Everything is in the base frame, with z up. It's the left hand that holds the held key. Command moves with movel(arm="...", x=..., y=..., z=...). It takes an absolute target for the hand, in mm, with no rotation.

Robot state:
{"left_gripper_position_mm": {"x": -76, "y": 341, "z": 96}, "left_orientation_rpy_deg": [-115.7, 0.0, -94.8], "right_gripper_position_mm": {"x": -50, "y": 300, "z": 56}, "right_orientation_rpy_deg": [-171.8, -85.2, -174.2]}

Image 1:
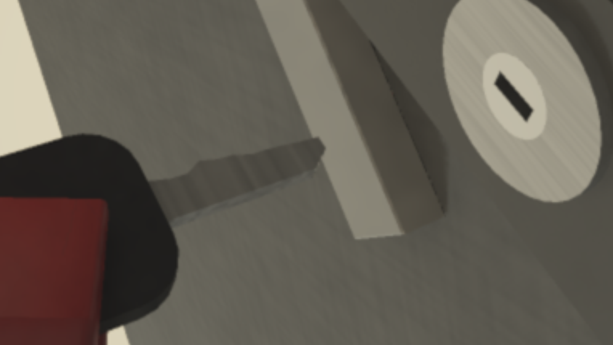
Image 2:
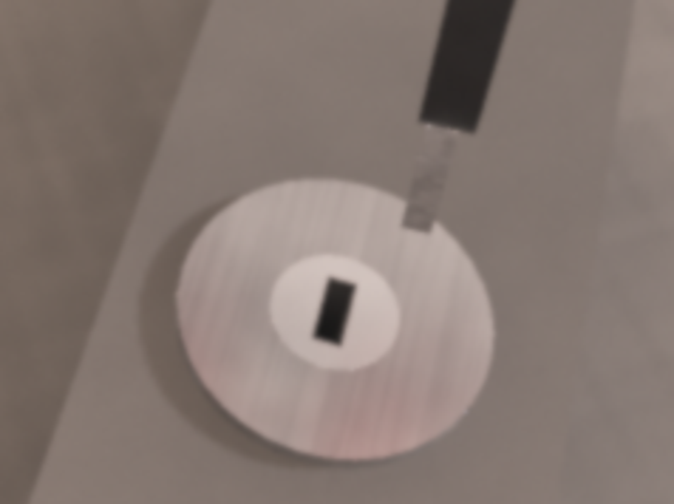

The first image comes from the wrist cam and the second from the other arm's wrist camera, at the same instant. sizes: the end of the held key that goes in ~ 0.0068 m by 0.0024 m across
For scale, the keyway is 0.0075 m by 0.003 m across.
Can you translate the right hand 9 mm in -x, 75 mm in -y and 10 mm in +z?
movel(arm="right", x=-59, y=225, z=66)
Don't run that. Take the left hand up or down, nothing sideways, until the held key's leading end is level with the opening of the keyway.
movel(arm="left", x=-76, y=341, z=69)
